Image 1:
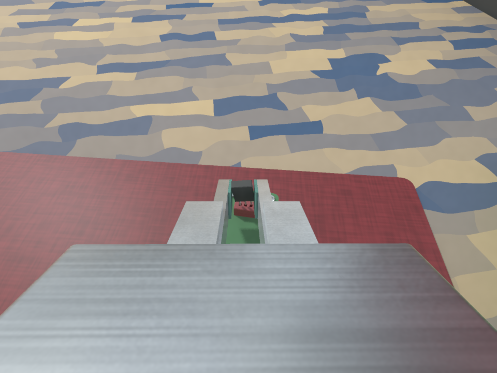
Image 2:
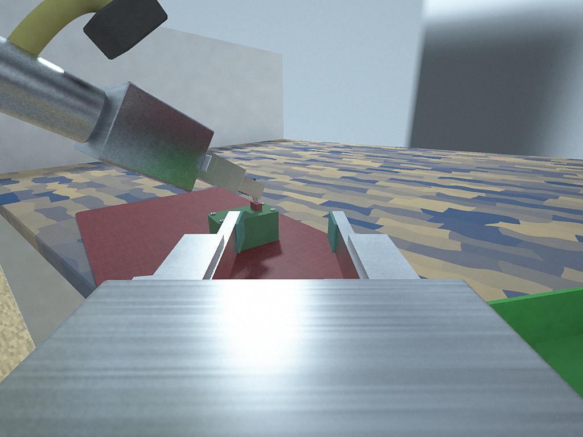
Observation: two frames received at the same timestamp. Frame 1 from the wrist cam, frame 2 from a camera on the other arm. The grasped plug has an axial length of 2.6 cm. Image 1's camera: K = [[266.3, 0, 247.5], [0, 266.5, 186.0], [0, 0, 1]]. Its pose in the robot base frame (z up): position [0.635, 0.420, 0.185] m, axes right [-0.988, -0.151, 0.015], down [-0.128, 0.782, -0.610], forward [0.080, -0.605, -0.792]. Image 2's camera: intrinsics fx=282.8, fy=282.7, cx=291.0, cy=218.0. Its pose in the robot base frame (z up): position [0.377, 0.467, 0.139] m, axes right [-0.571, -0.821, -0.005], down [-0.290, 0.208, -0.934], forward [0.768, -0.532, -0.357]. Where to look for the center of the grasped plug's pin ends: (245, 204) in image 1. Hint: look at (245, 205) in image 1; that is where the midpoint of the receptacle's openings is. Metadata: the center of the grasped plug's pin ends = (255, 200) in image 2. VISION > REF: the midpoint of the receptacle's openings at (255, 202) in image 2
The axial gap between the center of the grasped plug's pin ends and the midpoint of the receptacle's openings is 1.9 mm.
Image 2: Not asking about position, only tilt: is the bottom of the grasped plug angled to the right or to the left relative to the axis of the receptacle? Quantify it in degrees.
Hard to tell from this view: probably between 5° left and 29° right. I'd look again from closer, or from another side.
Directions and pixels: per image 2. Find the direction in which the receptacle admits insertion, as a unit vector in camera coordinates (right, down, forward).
[0.01, 0.93, 0.36]
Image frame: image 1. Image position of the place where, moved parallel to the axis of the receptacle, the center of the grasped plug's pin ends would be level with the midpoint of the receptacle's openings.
(245, 205)
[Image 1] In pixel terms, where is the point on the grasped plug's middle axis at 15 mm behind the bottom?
(243, 192)
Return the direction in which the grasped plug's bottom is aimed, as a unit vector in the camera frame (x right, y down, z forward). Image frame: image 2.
[0.17, 0.92, 0.36]
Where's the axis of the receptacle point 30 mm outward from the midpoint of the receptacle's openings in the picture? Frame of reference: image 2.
(254, 175)
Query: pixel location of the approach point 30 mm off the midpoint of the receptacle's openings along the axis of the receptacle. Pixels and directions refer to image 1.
(246, 174)
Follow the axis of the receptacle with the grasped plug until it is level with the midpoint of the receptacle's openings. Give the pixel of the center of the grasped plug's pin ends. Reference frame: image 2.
(255, 202)
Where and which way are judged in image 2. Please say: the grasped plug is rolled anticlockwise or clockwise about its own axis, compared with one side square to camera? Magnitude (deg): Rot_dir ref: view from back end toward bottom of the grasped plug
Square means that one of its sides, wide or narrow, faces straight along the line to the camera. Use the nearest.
Can't tell exactly from this view: probably between 17° clockwise and 47° anticlockwise. A closer look or another angle would help.
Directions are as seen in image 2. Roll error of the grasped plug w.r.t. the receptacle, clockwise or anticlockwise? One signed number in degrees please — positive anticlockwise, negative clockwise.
+9
